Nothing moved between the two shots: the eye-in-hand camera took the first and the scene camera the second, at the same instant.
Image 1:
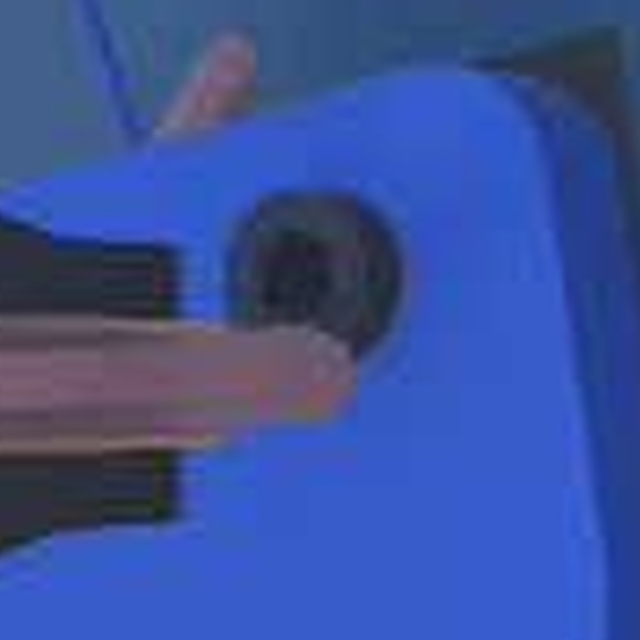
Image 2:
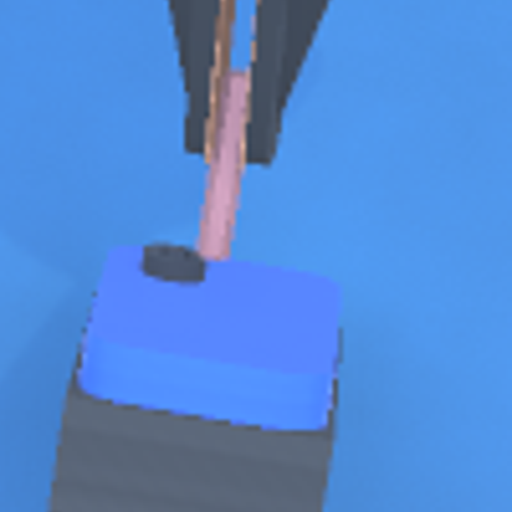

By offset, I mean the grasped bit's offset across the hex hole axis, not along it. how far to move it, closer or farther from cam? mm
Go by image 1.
farther, 2.0 mm
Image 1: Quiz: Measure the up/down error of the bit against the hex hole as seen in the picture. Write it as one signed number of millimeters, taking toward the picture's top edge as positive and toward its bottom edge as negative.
-5.8 mm
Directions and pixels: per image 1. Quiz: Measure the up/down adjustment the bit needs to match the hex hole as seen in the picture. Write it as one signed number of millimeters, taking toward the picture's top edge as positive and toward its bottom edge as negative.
+5.8 mm
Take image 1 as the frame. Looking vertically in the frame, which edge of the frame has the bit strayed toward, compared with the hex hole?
The bottom edge
